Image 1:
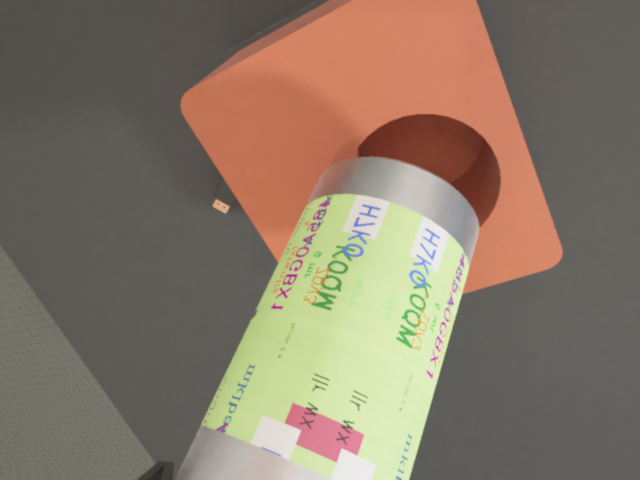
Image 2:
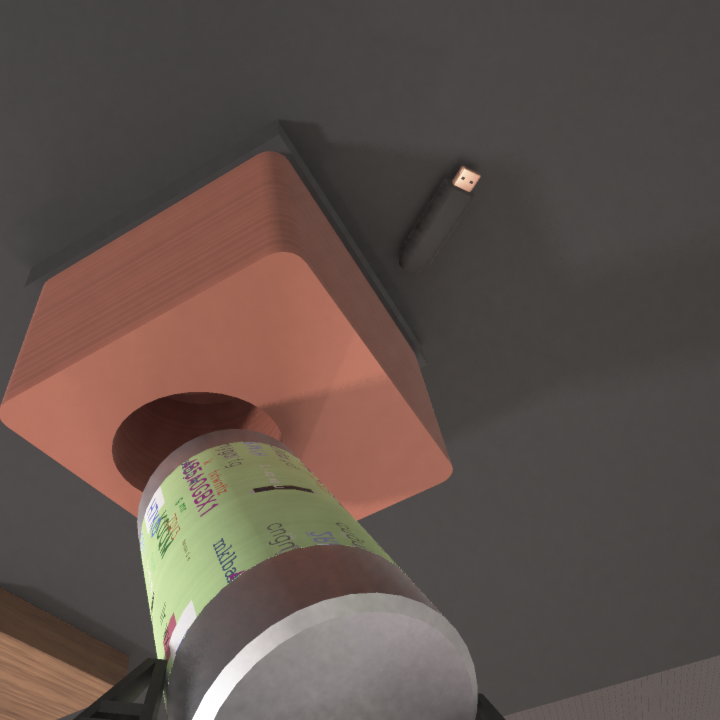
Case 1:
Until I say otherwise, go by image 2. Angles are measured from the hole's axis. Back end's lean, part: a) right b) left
a

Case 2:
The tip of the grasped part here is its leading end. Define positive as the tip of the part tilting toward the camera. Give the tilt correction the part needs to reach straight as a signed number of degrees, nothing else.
30

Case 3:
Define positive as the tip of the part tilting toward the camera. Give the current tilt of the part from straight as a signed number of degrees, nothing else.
-30

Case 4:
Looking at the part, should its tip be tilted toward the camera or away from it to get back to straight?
toward

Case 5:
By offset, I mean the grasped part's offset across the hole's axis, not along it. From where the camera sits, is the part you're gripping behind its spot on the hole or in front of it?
Behind

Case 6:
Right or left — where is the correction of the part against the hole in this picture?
Left

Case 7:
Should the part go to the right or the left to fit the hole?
It should go to the left.

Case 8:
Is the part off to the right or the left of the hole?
It's off to the right.
